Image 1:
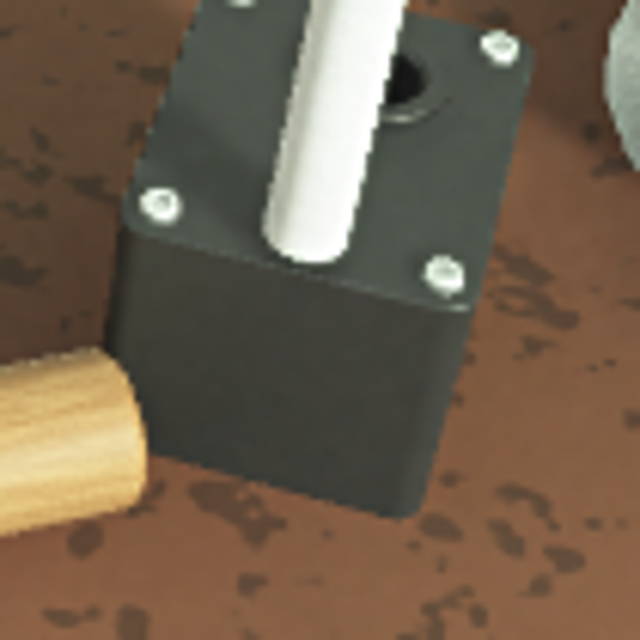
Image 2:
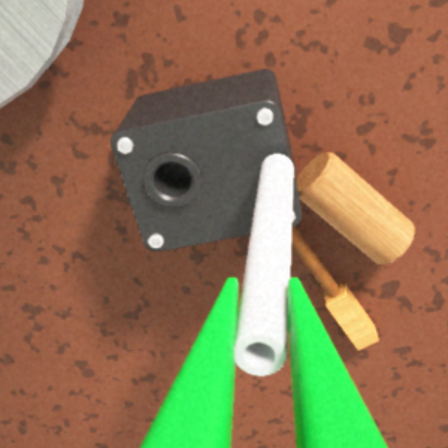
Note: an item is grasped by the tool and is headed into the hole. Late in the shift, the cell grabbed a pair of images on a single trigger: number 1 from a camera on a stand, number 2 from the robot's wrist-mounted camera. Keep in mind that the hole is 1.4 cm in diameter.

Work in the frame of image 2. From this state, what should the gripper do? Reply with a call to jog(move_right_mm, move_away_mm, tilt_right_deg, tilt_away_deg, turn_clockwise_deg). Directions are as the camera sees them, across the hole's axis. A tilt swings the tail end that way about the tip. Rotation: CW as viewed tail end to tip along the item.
jog(-37.5, 10.8, 4, -1, 0)
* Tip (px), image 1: (304, 233)
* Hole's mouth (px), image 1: (376, 70)
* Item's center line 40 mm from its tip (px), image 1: (356, 9)
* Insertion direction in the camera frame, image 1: [0.00, 0.73, 0.68]
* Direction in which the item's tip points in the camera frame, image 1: [-0.03, 0.77, 0.64]
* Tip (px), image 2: (277, 169)
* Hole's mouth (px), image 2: (172, 181)
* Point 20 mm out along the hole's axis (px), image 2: (164, 206)
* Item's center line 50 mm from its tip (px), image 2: (270, 238)
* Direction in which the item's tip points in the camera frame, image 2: [0.09, -0.39, 0.92]
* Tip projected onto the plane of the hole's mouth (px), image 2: (277, 168)
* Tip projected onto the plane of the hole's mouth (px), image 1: (304, 235)
